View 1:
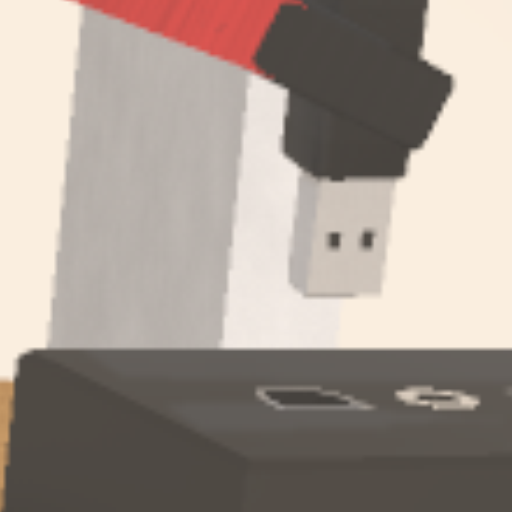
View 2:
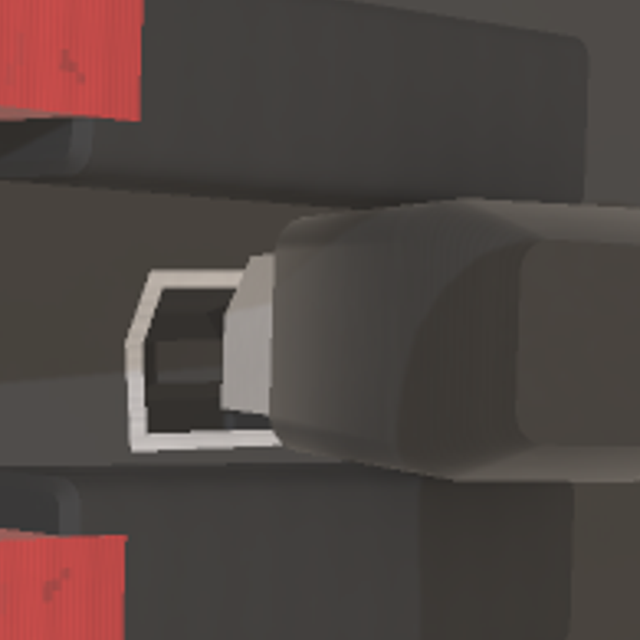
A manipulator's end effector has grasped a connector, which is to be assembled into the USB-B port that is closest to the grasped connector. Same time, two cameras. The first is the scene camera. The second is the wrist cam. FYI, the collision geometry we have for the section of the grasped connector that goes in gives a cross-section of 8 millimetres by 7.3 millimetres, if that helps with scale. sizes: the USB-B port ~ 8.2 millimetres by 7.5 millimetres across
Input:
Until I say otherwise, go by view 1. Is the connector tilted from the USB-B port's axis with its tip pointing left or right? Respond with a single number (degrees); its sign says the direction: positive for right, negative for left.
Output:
-1
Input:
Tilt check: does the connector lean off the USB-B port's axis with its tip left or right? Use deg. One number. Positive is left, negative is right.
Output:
1
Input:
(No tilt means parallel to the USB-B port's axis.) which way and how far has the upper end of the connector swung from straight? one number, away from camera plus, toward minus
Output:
-7°
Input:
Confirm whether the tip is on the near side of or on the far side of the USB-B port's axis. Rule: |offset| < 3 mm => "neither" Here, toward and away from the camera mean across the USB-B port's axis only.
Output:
neither
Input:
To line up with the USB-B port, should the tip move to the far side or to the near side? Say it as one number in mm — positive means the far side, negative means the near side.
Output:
-1
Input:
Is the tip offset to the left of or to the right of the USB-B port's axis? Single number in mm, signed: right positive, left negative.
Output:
1
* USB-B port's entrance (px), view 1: (308, 399)
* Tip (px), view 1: (328, 286)
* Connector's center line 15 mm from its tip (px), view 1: (346, 136)
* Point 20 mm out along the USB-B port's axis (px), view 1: (329, 194)
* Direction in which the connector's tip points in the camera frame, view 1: [-0.12, 0.99, 0.10]
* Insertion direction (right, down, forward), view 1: [-0.10, 0.99, -0.02]
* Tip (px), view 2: (304, 334)
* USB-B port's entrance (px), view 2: (220, 358)
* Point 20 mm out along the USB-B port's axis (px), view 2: (346, 314)
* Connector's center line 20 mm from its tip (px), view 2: (439, 338)
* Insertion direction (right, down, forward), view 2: [-0.44, 0.10, 0.89]
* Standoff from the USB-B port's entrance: 11 mm
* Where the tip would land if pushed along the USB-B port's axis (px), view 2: (238, 357)
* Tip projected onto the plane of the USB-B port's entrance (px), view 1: (316, 399)
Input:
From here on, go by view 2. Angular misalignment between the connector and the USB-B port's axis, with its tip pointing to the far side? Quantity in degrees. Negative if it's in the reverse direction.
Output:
4
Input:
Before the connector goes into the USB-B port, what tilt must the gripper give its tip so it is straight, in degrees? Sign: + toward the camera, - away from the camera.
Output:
+4°
